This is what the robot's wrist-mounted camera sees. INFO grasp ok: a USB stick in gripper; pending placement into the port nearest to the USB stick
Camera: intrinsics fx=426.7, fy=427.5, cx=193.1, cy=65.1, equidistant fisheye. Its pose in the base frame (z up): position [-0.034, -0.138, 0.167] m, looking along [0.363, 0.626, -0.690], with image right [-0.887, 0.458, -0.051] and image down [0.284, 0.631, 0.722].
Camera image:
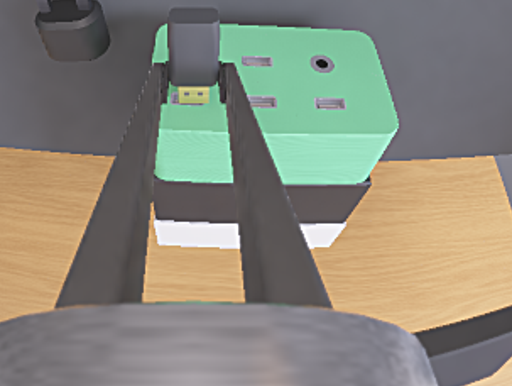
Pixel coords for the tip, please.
(193, 99)
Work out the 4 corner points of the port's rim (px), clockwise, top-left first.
(172, 93), (203, 94), (202, 104), (171, 103)
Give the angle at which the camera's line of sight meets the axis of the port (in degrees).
39.2°
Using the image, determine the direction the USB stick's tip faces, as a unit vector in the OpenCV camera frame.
[0.00, 0.73, 0.69]
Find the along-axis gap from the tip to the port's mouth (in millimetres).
2.7 mm
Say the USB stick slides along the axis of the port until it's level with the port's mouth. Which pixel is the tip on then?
(193, 103)
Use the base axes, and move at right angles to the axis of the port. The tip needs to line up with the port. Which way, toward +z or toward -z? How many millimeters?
-z, 2.2 mm
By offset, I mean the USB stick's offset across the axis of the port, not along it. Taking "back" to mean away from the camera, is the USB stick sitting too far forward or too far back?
too far forward
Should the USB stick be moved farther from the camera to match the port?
Yes
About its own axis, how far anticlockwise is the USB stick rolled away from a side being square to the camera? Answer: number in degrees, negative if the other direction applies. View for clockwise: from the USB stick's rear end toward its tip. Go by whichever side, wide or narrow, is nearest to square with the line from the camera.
0.1
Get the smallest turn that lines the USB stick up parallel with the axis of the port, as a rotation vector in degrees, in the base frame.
[-3, 1, 0]
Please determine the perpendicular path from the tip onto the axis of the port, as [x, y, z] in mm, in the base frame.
[2.4, -1.2, -2.2]
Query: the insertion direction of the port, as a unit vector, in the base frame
[0.46, 0.89, 0.00]
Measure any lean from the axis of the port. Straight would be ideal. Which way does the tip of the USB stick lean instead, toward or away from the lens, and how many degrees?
Toward the lens, 2.9°
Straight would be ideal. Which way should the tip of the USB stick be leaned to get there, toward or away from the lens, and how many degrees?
Away from the lens, 2.9°
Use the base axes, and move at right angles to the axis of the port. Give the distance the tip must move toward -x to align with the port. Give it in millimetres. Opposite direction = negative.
-2.4
